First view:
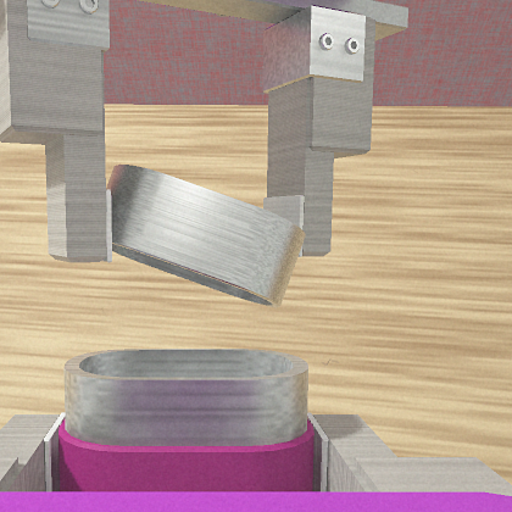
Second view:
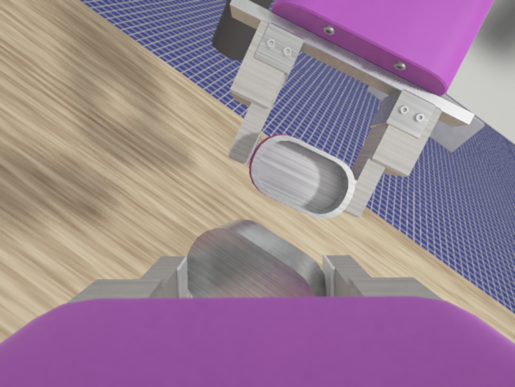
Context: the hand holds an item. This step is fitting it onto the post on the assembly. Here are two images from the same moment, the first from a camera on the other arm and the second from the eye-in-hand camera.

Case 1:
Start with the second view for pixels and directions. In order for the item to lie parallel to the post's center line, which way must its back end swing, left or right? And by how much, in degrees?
21.7 degrees right
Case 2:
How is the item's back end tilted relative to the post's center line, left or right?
Left
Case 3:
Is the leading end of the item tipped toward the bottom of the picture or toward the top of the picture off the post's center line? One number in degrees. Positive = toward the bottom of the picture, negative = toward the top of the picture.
0.7
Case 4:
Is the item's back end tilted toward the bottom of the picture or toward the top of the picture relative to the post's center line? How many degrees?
0.7 degrees up
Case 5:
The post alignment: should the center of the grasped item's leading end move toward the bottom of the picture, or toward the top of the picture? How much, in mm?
36.9 mm up
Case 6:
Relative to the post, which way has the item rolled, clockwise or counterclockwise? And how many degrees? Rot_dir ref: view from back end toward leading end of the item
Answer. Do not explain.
2.4 degrees clockwise
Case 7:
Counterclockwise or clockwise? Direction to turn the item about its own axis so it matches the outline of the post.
Counterclockwise
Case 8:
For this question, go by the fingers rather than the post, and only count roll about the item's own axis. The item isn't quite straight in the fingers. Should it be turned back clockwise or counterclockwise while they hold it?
It should be turned back counterclockwise, 28.1 degrees.
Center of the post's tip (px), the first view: (186, 362)
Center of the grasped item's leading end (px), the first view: (184, 273)
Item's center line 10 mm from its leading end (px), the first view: (197, 236)
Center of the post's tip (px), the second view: (303, 177)
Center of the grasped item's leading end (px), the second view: (264, 272)
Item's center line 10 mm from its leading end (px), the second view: (255, 281)
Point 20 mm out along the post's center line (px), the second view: (311, 181)
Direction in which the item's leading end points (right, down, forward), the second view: [0.36, -0.09, 0.93]
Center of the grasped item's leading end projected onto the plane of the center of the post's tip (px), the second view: (264, 261)
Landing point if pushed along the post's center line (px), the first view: (184, 328)
